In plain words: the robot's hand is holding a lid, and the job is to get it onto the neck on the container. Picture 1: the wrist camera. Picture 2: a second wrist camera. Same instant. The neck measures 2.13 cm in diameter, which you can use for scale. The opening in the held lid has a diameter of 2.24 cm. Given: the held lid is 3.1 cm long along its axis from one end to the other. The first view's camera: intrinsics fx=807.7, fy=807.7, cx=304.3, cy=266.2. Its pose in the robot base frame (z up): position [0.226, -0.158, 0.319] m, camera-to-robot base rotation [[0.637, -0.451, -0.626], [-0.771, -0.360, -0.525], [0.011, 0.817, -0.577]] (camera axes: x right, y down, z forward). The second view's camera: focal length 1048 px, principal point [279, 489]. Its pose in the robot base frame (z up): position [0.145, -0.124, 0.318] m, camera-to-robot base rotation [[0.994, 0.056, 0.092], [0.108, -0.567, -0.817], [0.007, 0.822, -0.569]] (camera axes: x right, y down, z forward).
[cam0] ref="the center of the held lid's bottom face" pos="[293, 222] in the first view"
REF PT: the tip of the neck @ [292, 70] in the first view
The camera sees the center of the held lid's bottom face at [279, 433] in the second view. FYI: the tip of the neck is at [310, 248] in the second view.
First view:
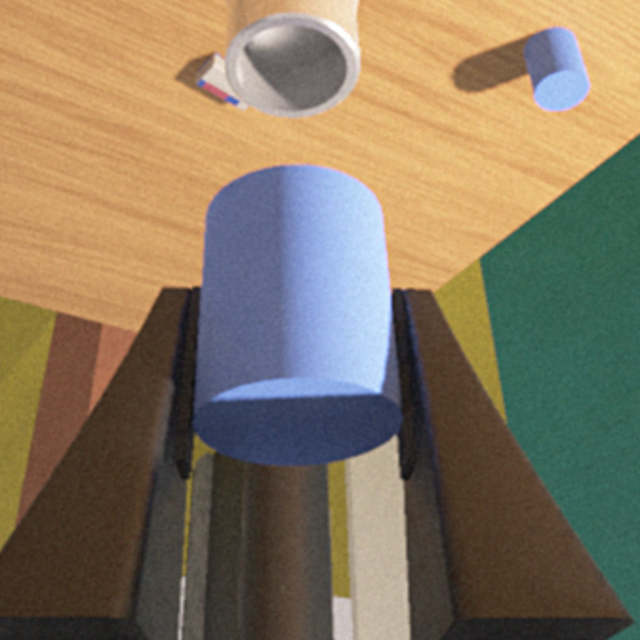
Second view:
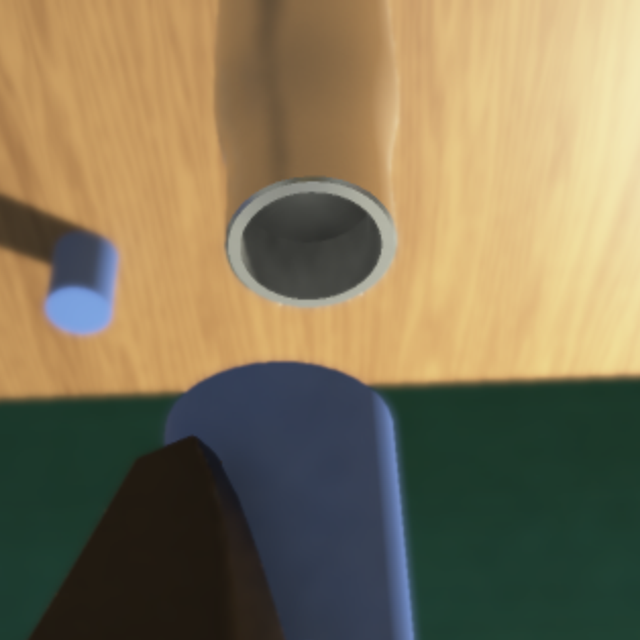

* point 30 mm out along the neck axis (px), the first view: [292, 219]
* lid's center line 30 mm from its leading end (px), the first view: [298, 415]
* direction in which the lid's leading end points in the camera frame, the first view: [-0.03, -0.82, 0.58]
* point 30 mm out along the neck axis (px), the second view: [317, 443]
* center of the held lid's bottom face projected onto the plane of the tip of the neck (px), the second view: [277, 265]
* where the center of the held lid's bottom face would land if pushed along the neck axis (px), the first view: [292, 94]

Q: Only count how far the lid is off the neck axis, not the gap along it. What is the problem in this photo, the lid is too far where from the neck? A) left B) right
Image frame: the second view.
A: A

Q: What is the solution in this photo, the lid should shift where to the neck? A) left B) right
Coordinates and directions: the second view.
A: B

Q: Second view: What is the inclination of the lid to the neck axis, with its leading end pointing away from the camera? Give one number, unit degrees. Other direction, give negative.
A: -0.8

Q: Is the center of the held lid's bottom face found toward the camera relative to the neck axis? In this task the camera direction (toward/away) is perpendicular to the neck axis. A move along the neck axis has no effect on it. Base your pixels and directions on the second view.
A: no

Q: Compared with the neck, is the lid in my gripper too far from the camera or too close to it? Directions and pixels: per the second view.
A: It's too far from the camera.
